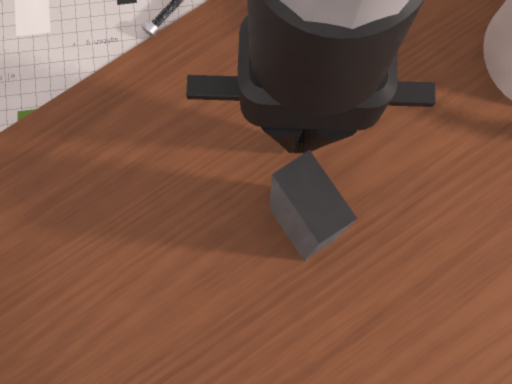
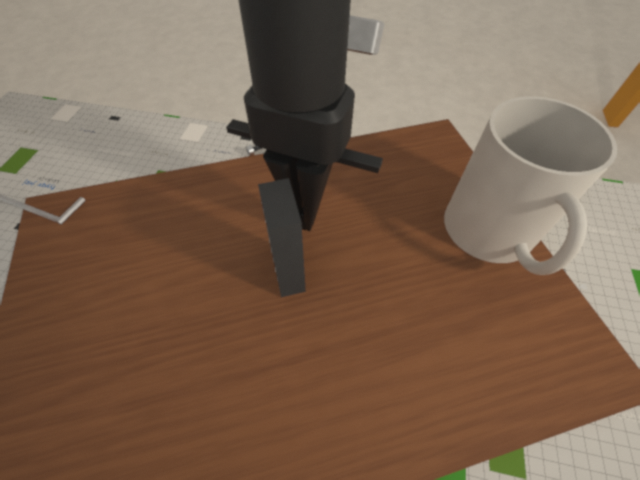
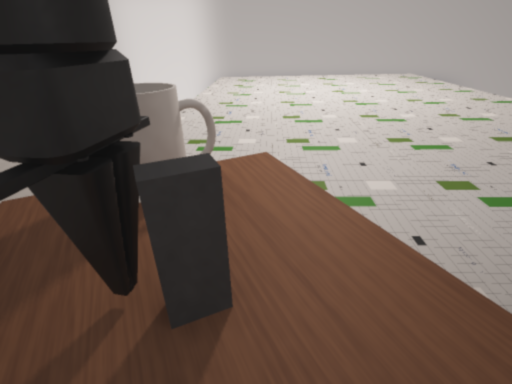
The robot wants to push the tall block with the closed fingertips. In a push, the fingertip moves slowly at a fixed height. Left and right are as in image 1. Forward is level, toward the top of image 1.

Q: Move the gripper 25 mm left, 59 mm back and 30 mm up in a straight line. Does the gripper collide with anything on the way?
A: Yes
